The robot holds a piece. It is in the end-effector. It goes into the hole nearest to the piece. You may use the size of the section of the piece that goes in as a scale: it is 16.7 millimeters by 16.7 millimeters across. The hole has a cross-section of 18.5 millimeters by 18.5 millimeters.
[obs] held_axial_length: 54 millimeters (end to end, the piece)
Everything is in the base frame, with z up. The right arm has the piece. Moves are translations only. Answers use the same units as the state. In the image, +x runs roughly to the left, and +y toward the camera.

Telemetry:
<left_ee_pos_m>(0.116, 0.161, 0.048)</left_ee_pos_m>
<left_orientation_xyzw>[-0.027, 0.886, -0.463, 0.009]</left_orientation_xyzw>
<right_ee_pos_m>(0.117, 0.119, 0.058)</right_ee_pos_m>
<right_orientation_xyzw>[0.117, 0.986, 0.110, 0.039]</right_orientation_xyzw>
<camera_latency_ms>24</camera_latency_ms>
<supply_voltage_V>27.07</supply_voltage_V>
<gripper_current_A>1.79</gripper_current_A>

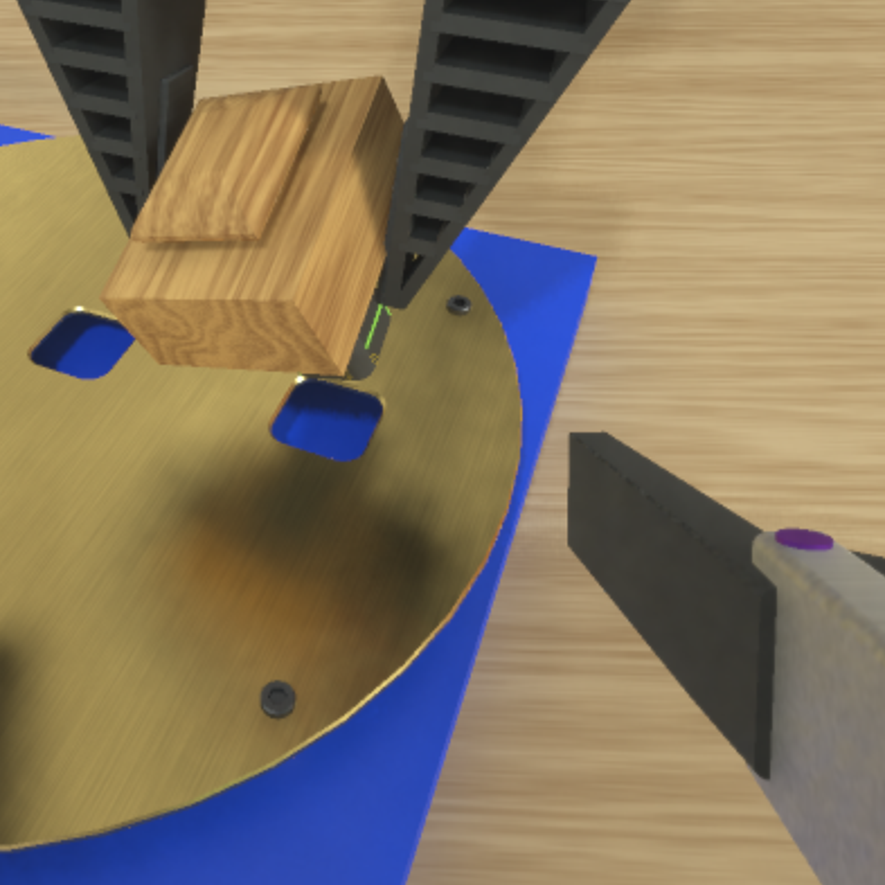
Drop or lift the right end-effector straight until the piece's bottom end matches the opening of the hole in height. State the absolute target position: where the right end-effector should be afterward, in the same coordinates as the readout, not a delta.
(0.117, 0.119, 0.046)

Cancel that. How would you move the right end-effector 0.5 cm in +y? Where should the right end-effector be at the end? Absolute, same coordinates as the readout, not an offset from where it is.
(0.117, 0.124, 0.058)

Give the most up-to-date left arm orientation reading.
[-0.027, 0.886, -0.463, 0.009]
